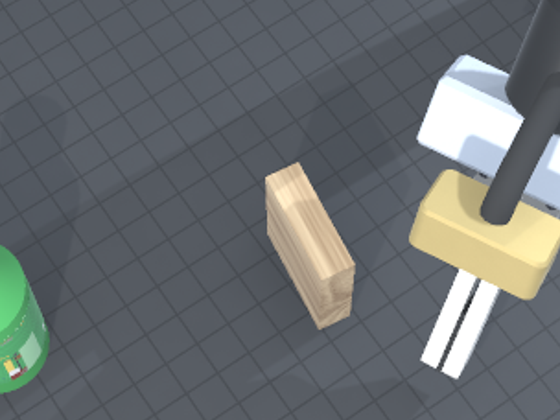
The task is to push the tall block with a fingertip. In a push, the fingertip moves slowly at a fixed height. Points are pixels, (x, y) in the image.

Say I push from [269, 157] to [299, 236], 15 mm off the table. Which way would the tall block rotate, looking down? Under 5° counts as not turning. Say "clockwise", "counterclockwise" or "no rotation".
no rotation
